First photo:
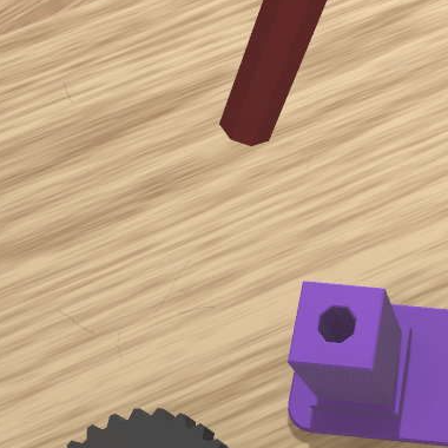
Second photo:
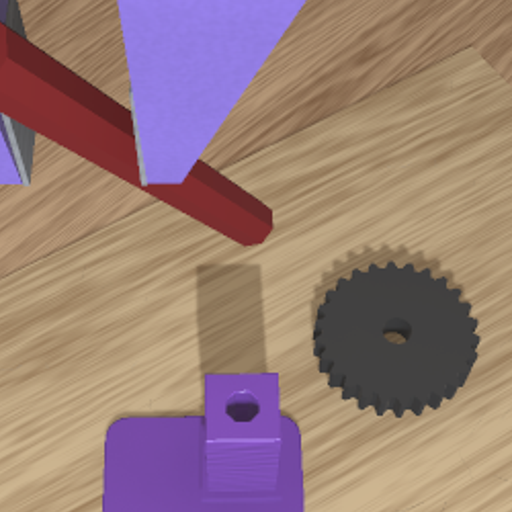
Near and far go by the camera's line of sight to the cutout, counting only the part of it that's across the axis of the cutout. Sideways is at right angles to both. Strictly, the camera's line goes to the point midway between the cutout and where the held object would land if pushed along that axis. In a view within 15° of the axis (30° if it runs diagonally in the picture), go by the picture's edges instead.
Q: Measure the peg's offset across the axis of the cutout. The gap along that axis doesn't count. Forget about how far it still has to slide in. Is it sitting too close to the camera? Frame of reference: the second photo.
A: Yes
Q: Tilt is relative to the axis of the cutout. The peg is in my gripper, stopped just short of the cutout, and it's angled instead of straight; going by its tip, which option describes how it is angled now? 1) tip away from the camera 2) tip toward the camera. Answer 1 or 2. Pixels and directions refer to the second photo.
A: 1
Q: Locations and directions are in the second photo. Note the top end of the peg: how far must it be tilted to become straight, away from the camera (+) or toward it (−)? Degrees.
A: 22.2°
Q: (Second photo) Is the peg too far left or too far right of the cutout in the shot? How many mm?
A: Right, 0.7 mm
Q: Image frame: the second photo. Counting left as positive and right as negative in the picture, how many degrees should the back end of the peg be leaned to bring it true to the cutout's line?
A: -22.5°
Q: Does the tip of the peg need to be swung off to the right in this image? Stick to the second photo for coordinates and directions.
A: No.
